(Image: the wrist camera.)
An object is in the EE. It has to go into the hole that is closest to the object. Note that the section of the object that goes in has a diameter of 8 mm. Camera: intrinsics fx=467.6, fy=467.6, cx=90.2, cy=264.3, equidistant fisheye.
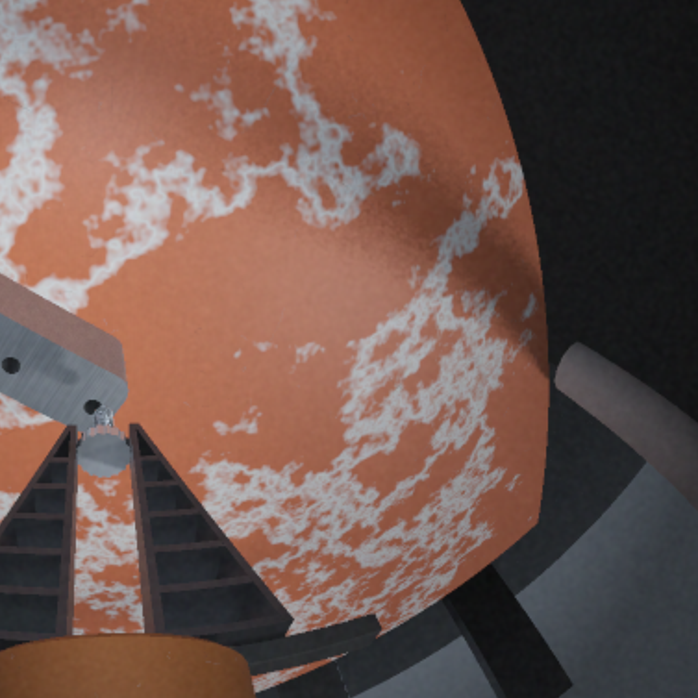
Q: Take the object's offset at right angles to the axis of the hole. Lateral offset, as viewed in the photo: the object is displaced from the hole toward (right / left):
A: Right
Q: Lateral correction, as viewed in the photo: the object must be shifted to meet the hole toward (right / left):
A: Left
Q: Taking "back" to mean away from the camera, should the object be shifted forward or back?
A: back
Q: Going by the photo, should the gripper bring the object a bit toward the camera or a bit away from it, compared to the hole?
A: A bit away from the camera, 9.2 mm.
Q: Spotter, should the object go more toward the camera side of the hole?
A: No
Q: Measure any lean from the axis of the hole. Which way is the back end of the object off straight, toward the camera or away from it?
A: Toward the camera, by 6°.
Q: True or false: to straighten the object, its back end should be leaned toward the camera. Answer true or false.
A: false
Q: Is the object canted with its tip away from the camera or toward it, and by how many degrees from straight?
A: Tip away from the camera, 6°
